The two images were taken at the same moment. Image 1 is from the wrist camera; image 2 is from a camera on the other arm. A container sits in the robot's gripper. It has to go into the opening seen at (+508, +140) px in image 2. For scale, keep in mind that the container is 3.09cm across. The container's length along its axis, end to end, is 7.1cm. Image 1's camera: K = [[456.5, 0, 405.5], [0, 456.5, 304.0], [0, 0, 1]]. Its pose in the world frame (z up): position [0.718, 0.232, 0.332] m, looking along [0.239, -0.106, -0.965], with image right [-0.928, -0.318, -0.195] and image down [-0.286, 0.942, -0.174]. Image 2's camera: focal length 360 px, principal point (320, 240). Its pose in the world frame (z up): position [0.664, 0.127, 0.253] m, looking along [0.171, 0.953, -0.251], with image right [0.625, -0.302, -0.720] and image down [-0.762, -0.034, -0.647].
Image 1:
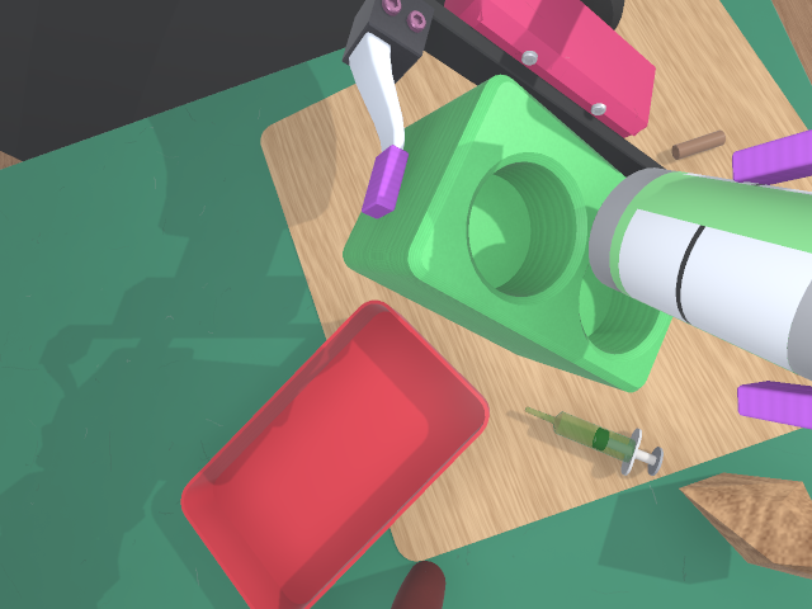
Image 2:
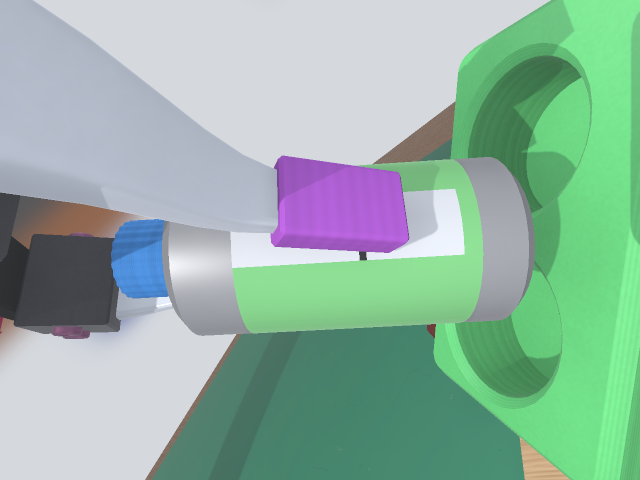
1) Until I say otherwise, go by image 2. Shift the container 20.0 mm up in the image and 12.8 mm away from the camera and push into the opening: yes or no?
No. Tilt the container's rear end 8° up in the image and 14° towards the camera, pivoting on its leading end. Then make that move, and guide it straight in.
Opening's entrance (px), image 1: (530, 230)
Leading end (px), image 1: (631, 229)
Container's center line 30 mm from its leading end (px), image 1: (750, 265)
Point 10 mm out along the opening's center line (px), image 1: (558, 229)
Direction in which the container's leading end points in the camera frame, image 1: [-0.38, -0.38, 0.84]
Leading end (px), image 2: (495, 238)
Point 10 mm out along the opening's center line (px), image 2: (469, 136)
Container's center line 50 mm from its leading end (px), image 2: (238, 253)
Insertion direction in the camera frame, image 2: [0.97, 0.02, 0.23]
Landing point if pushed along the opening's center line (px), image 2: (538, 239)
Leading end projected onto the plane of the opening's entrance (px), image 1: (599, 230)
